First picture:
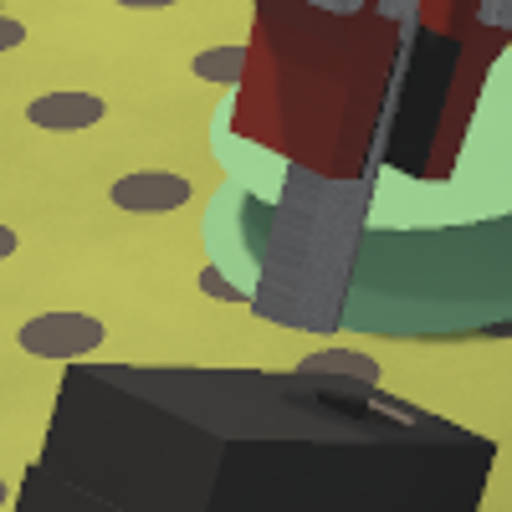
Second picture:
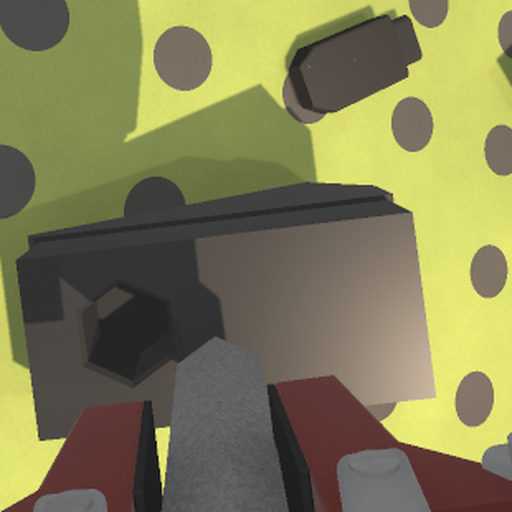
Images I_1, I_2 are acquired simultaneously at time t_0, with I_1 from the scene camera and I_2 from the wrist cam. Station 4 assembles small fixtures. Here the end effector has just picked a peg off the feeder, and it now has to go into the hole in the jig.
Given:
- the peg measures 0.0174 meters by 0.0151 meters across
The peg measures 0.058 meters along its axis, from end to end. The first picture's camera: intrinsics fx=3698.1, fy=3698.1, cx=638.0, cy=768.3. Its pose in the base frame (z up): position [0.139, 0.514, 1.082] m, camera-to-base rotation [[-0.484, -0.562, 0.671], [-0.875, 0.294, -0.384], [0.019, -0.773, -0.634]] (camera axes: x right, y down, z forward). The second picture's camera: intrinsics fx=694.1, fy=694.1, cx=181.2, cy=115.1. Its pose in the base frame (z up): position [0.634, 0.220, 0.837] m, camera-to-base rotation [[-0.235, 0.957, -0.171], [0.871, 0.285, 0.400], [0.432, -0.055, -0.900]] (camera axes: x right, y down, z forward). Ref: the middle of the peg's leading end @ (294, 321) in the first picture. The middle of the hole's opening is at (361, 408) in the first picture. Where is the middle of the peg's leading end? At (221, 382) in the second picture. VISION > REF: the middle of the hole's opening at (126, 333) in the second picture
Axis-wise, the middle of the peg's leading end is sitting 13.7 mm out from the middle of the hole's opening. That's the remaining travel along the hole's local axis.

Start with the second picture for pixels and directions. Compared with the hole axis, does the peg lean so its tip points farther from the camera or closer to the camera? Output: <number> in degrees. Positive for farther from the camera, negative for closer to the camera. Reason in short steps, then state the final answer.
Tip at (221, 382)
30 mm back along its center line: (225, 476)
If it were straight, that would be at (224, 466)
The difference has a component of 9.1 px farther from the camera
At about 7.13 px/mm, that's 9.1 / 7.13 = 1.3 mm
Its rear end leans asin(1.3 / 30) = 2° that way, so its tip points closer to the camera
Answer: -2
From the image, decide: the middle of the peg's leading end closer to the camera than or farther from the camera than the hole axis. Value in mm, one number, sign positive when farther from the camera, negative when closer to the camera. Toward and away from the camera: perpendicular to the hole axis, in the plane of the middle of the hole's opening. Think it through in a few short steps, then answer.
The second picture: tip at (221, 382), hole at (126, 333)
The first picture: tip at (294, 321), hole at (361, 408)
Let g be the gap along the axis, d the offset away from the second picture's camera, and s the offset to the right in the second picture
s ≈ 19.6 mm
In the second picture it looks 1.9 mm out along the axis: 0.33 g + 0.93 d - 0.19 s = 1.9
In the first picture it looks 11.2 mm out along the axis: 0.98 g + 0.16 d - 0.12 s = 11.2
Solving: g = 13.6 mm, d = 1.2 mm
Answer: +1.2
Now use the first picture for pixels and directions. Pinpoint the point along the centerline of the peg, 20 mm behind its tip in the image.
(322, 213)
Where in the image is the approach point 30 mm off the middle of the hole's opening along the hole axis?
(409, 252)
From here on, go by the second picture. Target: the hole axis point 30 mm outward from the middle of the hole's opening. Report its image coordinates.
(103, 393)
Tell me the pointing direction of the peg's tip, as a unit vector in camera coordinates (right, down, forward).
[0.04, -0.05, 1.00]
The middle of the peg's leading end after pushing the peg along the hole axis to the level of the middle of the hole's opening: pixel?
(220, 356)
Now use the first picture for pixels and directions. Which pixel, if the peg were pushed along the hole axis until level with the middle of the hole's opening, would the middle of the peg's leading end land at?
(272, 393)
